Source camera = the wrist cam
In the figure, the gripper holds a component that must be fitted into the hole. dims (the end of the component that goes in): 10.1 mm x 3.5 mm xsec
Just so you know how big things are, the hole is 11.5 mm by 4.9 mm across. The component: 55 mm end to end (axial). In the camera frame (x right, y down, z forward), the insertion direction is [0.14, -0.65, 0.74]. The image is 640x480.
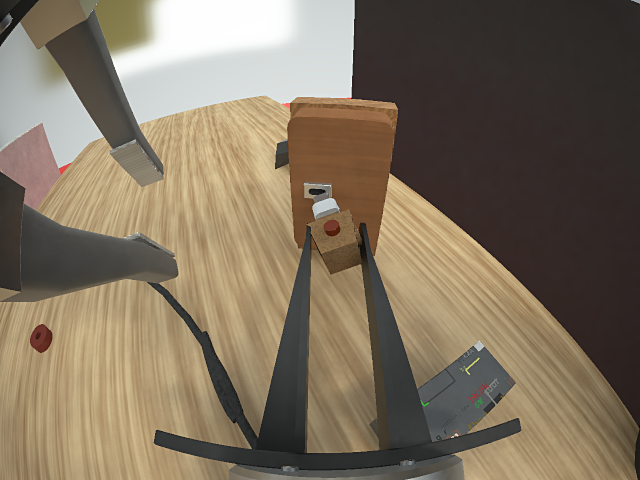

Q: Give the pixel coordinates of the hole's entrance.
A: (317, 192)
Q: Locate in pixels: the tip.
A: (320, 196)
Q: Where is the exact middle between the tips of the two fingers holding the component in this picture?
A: (335, 228)
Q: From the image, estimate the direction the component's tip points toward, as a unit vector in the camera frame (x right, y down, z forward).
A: [-0.20, -0.68, 0.71]
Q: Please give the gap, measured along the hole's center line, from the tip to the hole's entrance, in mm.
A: 3.9 mm
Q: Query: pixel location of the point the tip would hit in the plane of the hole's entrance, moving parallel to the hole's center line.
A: (321, 193)
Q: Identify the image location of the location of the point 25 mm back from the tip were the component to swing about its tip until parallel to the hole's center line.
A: (314, 219)
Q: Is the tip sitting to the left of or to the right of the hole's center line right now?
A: Right
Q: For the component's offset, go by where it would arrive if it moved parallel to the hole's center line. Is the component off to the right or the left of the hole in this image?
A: The right
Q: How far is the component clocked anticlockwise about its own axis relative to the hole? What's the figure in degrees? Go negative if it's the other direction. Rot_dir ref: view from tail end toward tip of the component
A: +17
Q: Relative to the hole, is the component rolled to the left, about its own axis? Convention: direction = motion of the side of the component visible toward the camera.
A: Yes
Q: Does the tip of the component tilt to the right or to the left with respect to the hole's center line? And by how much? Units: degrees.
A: Left, 20°
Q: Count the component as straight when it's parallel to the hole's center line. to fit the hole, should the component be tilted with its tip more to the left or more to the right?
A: right
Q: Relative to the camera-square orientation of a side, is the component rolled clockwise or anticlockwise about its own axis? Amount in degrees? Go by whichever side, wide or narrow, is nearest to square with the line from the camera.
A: 0°
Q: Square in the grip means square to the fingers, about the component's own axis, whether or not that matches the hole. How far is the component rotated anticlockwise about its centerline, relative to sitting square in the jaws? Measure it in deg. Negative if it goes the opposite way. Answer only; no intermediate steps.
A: +17
